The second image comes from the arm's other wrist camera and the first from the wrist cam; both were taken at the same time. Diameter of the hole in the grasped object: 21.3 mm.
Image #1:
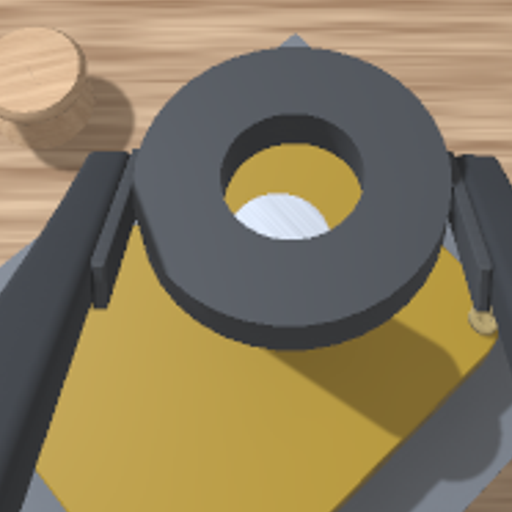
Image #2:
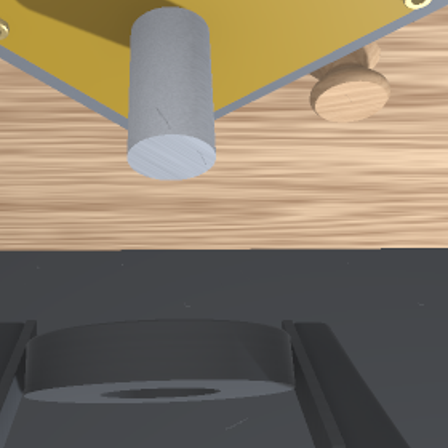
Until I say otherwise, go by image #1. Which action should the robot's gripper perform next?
Swing the grasped object's back end 8 degrees toward the viewer, pivoting on its leading end. Move the grasped object 3 mm to the left and 9 mm away from the viewer. Then guide it straight on.
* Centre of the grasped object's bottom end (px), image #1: x=293, y=203
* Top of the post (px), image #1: x=277, y=243
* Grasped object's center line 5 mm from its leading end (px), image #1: x=292, y=186
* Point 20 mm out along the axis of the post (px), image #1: x=277, y=204
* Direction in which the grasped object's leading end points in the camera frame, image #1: [0.01, 0.64, 0.77]
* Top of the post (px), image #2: x=171, y=158
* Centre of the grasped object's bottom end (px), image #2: x=158, y=342
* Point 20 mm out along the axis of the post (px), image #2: x=172, y=239
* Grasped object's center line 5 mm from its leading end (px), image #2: x=159, y=371
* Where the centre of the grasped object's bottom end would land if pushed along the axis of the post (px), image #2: x=158, y=136
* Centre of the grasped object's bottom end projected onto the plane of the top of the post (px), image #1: x=292, y=292
